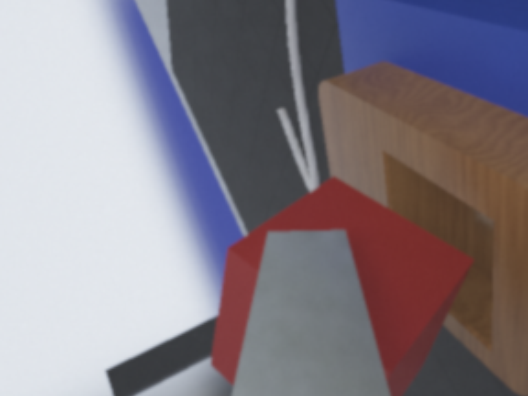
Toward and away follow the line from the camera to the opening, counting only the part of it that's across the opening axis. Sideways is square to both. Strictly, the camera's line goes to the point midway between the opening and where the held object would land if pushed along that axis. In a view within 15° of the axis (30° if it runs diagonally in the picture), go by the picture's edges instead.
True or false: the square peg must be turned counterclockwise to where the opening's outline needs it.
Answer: True
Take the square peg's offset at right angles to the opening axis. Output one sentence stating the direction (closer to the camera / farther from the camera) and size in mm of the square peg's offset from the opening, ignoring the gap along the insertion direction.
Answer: The square peg is 3 mm farther from the camera.
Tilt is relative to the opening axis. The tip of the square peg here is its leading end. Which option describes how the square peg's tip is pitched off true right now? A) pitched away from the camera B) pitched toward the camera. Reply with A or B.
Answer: A
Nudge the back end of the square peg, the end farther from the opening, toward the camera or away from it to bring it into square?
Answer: Away from it
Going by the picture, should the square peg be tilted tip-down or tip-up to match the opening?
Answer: tip-down
